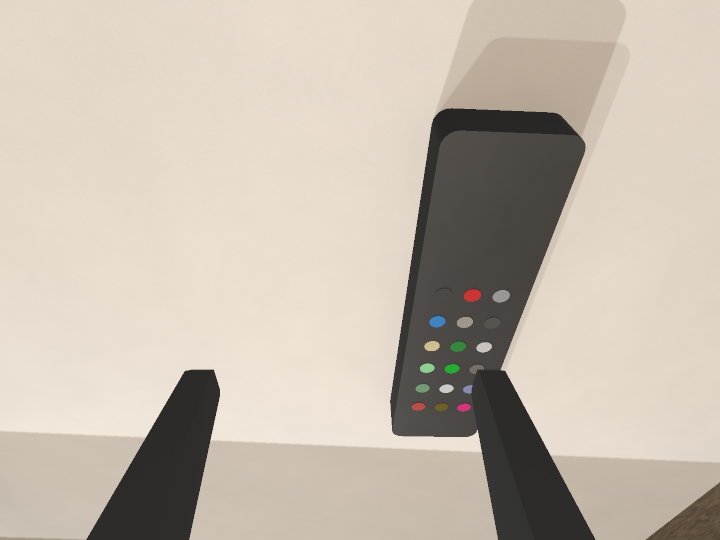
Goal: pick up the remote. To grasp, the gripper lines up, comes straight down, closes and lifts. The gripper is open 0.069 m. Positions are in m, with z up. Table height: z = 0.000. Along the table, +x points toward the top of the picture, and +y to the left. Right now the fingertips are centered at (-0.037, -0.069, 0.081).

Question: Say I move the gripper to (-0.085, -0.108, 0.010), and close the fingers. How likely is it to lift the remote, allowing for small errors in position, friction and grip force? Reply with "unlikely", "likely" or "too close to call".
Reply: too close to call

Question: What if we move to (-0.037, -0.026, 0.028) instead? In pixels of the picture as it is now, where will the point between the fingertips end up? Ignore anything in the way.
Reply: (227, 258)

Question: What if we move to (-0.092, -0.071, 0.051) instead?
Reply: (355, 403)

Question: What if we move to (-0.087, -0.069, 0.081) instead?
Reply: (349, 471)

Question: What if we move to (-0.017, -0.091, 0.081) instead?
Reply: (437, 329)

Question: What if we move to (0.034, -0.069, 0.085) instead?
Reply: (337, 132)

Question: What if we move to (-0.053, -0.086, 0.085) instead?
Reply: (407, 425)

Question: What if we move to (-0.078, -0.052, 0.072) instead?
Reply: (298, 432)

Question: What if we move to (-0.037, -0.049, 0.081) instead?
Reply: (271, 380)
